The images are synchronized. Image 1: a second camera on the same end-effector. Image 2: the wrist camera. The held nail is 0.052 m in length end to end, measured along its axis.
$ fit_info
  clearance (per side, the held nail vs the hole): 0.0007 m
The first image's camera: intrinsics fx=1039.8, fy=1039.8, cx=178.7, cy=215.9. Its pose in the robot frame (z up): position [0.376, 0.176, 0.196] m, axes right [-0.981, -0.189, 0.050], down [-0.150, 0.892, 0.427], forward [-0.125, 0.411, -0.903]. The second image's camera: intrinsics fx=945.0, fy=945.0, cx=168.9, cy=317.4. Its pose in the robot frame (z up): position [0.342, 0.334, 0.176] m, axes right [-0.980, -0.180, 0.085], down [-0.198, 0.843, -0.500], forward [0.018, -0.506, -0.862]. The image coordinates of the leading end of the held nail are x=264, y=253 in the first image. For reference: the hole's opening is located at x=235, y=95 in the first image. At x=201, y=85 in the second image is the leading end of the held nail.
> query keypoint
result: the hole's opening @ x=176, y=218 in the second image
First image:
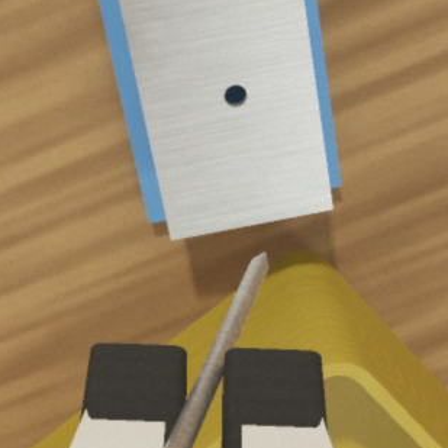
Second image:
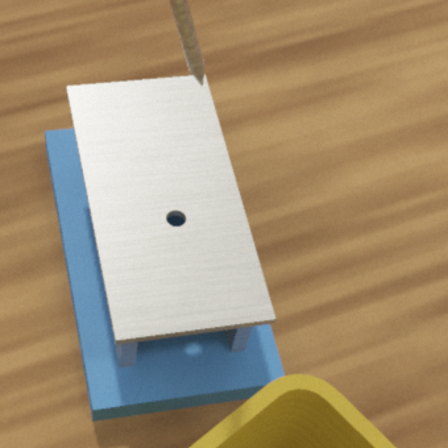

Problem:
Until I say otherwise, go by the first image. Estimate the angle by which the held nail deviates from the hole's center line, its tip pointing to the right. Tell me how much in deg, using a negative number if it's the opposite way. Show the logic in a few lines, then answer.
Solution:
Tip at x=264, y=253
30 mm back along its center line: x=212, y=372
If it were straight, that would be at x=299, y=383
The difference has a component of 81.1 px to the left
At about 9.39 px/mm, that's 81.1 / 9.39 = 8.6 mm
Its tail end leans asin(8.6 / 30) = 17° that way, so its tip points to the right
So: 17
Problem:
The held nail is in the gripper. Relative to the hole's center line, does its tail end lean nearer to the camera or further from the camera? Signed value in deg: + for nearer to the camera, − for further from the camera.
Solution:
7
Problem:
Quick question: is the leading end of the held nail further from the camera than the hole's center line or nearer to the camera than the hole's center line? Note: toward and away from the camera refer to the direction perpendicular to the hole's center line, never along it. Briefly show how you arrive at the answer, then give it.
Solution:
The first image: tip at x=264, y=253, hole at x=235, y=95
The second image: tip at x=201, y=85, hole at x=176, y=218
Let g be the gap along the axis, d the offset away from the first image's camera, and s the offset to the right in the first image
s ≈ -2.3 mm
In the first image it looks 20.9 mm out along the axis: 0.34 g + 0.94 d + 0.02 s = 20.9
In the second image it looks 19.7 mm out along the axis: 0.59 g - 0.73 d + 0.33 s = 19.7
Solving: g = 43.0 mm, d = 6.7 mm
So: Further
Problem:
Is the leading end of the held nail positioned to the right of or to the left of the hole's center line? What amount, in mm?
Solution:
Left, 2.3 mm
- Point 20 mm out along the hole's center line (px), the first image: x=248, y=139
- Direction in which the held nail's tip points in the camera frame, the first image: [0.26, -0.39, 0.88]
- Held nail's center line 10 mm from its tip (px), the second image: x=187, y=33
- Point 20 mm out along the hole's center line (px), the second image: x=186, y=149
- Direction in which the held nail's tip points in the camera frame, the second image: [0.23, 0.51, 0.83]
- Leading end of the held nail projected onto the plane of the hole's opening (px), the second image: x=175, y=250
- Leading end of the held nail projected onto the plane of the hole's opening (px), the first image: x=233, y=137
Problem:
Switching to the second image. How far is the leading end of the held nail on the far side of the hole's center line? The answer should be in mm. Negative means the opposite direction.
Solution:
-7.3
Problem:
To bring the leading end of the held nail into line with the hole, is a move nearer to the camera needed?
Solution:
No
